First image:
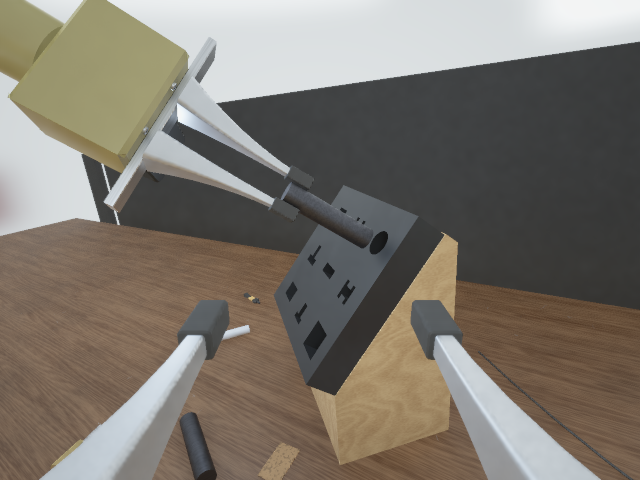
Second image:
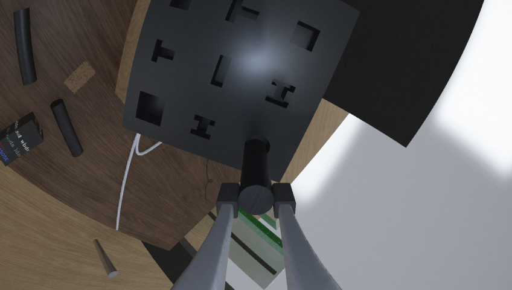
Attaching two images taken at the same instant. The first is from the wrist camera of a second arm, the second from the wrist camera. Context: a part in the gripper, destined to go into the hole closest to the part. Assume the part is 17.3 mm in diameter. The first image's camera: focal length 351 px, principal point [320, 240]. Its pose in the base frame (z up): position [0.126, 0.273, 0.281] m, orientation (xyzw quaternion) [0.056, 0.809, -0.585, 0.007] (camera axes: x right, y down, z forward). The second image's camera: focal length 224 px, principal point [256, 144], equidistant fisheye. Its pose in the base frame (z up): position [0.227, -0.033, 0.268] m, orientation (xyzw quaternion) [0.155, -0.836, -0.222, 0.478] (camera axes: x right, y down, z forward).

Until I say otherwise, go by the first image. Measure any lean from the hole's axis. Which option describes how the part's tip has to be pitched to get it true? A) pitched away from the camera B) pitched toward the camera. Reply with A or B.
A
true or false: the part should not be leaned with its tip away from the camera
false
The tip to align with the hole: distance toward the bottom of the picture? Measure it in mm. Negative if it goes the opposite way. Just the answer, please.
-2.5
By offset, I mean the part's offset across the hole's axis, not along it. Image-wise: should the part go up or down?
Up
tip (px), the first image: [366, 239]
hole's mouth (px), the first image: [378, 242]
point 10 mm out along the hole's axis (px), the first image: [369, 236]
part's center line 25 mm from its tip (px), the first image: [341, 224]
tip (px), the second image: [255, 149]
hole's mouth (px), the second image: [257, 146]
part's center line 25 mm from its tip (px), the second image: [255, 161]
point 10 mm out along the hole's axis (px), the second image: [257, 152]
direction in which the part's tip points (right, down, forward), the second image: [-0.01, -0.31, 0.95]
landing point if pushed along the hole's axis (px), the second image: [255, 144]
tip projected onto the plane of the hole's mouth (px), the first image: [376, 244]
